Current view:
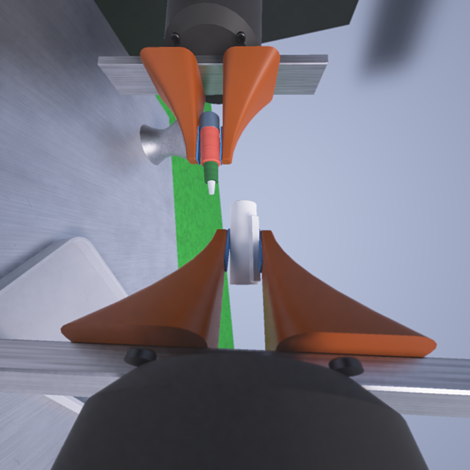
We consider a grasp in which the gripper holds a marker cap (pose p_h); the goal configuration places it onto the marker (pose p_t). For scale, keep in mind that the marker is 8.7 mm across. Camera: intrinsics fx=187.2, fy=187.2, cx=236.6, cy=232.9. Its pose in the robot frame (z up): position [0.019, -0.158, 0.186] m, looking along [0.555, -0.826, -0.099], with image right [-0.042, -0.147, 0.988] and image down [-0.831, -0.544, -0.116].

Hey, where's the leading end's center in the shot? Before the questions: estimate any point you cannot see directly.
[243, 205]
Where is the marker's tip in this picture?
[211, 193]
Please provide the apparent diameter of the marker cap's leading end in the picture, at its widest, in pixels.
26 px
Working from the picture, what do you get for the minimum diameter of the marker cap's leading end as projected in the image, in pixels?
10 px
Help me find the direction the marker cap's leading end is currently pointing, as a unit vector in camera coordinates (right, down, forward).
[-0.01, -0.97, 0.23]
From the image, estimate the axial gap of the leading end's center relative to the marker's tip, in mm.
11.7 mm
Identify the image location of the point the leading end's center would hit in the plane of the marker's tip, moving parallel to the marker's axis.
[241, 181]
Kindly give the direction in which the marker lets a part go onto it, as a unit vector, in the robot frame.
[0.89, 0.44, 0.06]
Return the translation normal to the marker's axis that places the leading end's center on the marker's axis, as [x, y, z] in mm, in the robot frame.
[7.1, -11.7, -18.4]
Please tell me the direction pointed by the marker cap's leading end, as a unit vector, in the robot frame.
[0.94, 0.34, 0.08]
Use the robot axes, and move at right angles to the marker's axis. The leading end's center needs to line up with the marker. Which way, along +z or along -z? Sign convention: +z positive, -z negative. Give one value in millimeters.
-18.4
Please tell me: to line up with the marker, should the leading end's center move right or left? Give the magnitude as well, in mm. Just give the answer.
Left, 16.0 mm
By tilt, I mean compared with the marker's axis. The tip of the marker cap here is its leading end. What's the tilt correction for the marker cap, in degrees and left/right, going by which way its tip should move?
2° left
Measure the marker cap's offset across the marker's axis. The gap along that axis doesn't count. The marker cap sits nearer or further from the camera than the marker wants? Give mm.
Nearer, 16.4 mm.
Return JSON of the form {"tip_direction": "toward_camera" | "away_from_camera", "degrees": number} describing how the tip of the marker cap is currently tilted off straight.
{"tip_direction": "away_from_camera", "degrees": 6}
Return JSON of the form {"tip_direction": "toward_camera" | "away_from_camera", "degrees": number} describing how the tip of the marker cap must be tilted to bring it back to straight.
{"tip_direction": "toward_camera", "degrees": 6}
